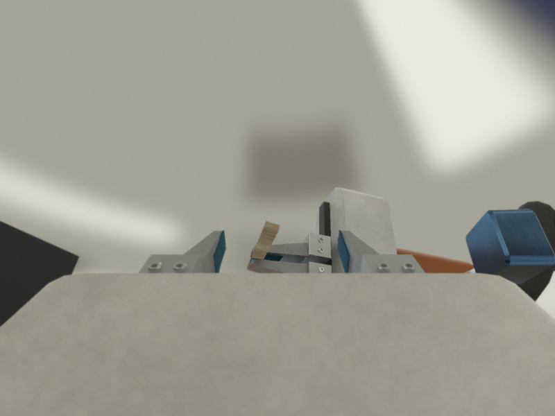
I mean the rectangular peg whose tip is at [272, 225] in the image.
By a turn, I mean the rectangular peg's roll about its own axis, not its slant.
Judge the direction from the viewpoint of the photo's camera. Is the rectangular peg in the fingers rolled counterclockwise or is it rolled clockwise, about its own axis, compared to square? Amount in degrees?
Clockwise, 7.8 degrees
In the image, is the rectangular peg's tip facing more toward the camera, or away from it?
Toward
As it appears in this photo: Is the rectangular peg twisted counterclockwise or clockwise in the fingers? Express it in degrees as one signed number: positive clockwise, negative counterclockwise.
+7.8
